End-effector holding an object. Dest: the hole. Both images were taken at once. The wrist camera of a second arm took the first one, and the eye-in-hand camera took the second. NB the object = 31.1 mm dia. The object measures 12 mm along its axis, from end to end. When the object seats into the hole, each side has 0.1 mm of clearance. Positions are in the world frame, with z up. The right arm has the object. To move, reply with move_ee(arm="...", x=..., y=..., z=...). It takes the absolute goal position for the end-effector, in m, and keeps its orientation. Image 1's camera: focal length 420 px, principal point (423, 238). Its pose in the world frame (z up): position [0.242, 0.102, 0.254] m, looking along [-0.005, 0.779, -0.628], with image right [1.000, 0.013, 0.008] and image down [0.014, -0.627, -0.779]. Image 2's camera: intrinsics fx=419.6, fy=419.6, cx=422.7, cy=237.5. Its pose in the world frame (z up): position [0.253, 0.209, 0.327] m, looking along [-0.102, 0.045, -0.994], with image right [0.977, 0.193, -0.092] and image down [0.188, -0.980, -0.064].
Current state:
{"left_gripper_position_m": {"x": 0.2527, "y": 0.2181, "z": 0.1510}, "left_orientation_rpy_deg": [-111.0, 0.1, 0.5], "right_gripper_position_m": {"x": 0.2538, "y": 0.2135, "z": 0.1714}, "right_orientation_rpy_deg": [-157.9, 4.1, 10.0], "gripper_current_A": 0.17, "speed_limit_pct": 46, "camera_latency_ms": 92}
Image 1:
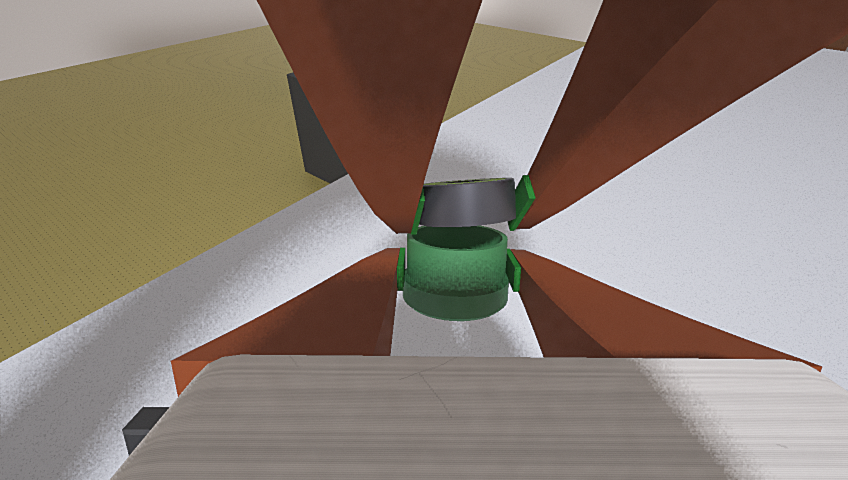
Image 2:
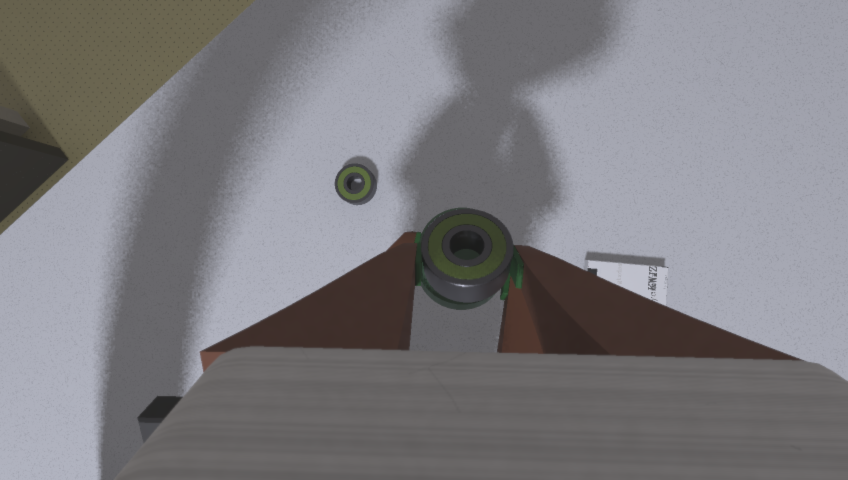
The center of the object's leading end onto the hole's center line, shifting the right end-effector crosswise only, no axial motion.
move_ee(arm="right", x=0.2518, y=0.2228, z=0.1675)

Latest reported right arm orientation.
[-157.9, 4.1, 10.0]
